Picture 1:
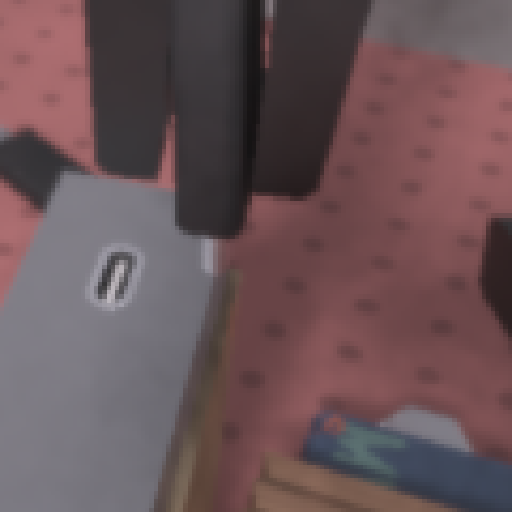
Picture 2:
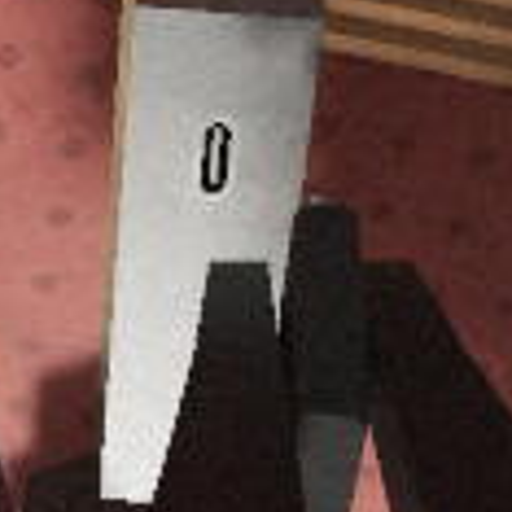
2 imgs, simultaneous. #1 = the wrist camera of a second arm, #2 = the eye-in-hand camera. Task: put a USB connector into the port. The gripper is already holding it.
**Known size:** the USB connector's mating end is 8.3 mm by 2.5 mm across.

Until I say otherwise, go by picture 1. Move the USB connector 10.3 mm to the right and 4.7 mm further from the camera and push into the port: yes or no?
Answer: No. That move goes the wrong way. Swing the USB connector's rear end 5° to the right and 3° further from the camera, pivoting on its tip. Shift the USB connector 10.3 mm to the left and 4.7 mm further from the camera. Then guide it straight in.
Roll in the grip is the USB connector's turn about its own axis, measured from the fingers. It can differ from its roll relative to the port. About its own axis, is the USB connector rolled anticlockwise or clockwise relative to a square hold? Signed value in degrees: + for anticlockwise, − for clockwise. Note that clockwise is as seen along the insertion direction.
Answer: -5
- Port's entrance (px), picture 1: (115, 276)
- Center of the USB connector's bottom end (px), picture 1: (220, 248)
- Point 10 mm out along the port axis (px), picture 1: (119, 199)
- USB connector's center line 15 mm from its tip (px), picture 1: (220, 123)
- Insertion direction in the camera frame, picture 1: [0.01, 0.83, 0.56]
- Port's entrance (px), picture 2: (215, 158)
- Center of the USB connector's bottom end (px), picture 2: (316, 227)
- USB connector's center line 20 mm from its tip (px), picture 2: (319, 337)
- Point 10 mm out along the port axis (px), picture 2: (218, 199)
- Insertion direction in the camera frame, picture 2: [0.00, -0.43, 0.90]
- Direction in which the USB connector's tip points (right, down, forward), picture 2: [0.09, -0.48, 0.87]
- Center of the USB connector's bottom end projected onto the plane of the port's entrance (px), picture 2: (309, 191)
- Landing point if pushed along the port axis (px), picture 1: (213, 315)
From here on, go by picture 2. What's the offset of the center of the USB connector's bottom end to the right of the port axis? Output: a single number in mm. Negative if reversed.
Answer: 9.8
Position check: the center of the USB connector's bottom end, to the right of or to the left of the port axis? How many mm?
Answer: 9.8 mm right
